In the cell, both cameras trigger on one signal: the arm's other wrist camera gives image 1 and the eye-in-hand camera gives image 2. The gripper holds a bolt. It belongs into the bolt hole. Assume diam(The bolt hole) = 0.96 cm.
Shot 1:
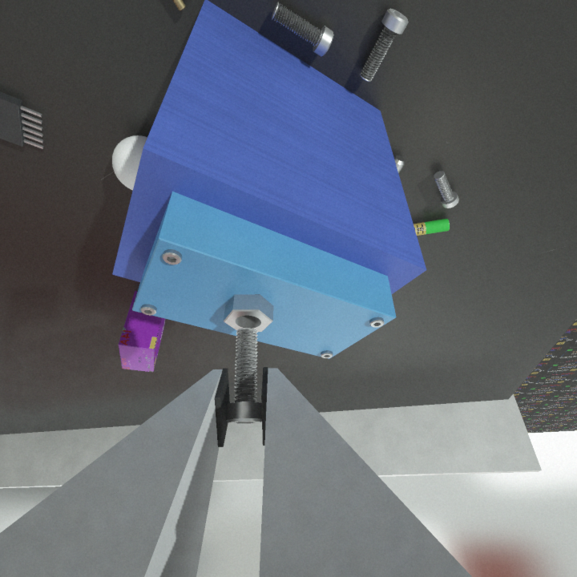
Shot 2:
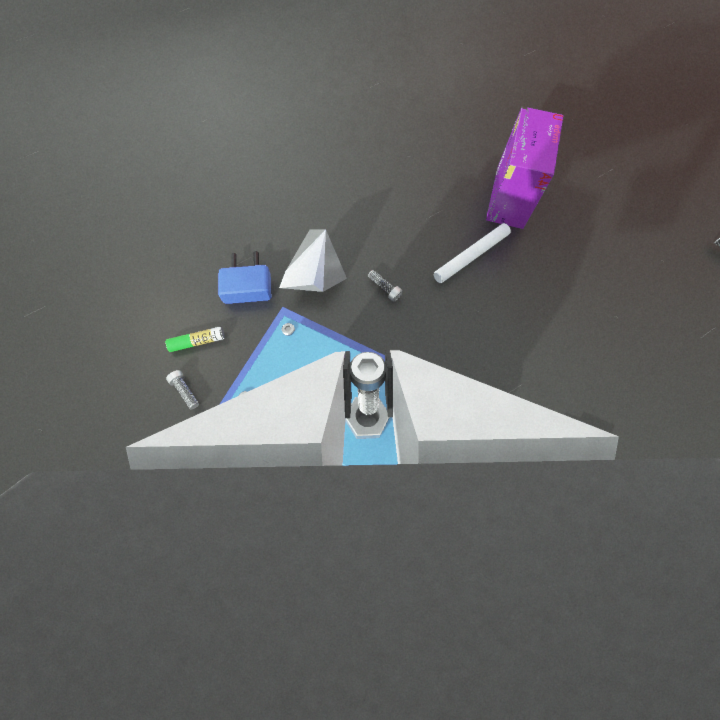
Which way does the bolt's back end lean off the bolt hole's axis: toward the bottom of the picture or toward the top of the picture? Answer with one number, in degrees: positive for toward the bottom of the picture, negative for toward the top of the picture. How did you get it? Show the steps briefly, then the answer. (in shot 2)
Tip at [368, 405]
30 mm back along its center line: [367, 369]
If it were straight, that would be at [371, 382]
The difference has a component of 13.8 px toward the top of the picture
At about 2.84 px/mm, that's 13.8 / 2.84 = 4.9 mm
Its back end leans asin(4.9 / 30) = 9° that way, so its tip points toward the bottom of the picture
So: -9
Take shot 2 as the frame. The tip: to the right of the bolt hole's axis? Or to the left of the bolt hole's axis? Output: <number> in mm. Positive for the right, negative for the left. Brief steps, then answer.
Tip at [368, 405], bolt hole at [367, 415]
Gap along the axis ≈ 1.9 mm
Pushed straight in, it lands at [368, 407]
Its miss has a component of 1.2 px to the right
Scale that way ≈ 2.51 px/mm
Offset = 1.2 / 2.51 = 0.5 mm
So: 0.5
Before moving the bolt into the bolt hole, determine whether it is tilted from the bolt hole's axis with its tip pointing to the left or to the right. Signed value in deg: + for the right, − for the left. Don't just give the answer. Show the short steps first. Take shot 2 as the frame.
Tip at [368, 405]
30 mm back along its center line: [367, 369]
If it were straight, that would be at [371, 382]
The difference has a component of 3.4 px to the left
At about 3.0 px/mm, that's 3.4 / 3.0 = 1.1 mm
Its back end leans asin(1.1 / 30) = 2° that way, so its tip points to the right
So: 2
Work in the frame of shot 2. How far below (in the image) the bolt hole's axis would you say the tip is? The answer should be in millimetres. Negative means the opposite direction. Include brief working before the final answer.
Tip at [368, 405], bolt hole at [367, 415]
Gap along the axis ≈ 1.9 mm
Pushed straight in, it lands at [368, 407]
Its miss has a component of 8.2 px toward the top of the picture
Scale that way ≈ 2.45 px/mm
Offset = 8.2 / 2.45 = 3.3 mm
So: -3.3
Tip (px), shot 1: [247, 331]
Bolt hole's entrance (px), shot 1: [248, 322]
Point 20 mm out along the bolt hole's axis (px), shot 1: [244, 374]
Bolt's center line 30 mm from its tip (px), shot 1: [245, 416]
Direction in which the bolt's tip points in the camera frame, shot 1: [-0.03, -0.90, 0.43]
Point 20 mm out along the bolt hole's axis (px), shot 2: [368, 402]
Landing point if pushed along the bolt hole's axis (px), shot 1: [247, 326]
